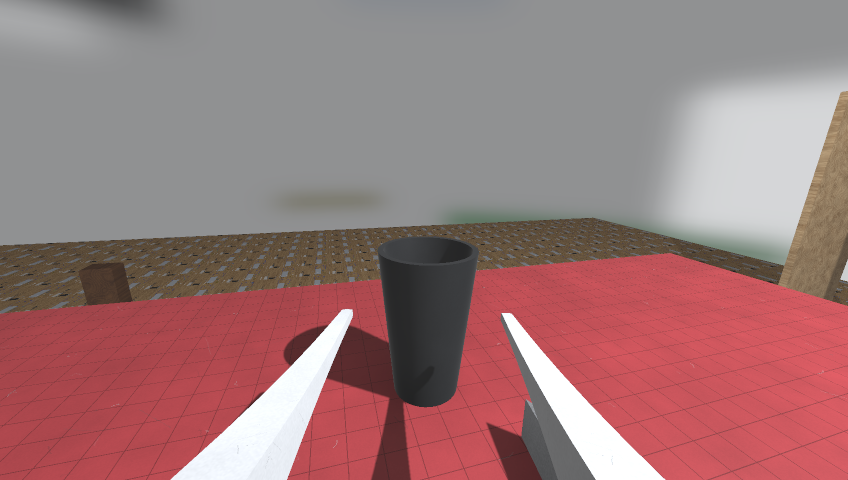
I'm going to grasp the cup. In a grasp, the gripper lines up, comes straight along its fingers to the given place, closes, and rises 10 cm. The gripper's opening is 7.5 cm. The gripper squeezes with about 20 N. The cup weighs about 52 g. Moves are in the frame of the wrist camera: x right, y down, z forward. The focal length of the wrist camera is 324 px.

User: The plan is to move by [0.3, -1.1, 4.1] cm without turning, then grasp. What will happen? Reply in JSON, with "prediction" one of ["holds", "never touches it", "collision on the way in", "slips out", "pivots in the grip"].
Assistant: {"prediction": "holds"}

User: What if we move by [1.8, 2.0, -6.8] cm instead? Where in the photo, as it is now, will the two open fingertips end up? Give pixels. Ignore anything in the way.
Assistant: [364, 430] and [617, 437]

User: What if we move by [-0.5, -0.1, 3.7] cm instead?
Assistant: [357, 297] and [478, 300]
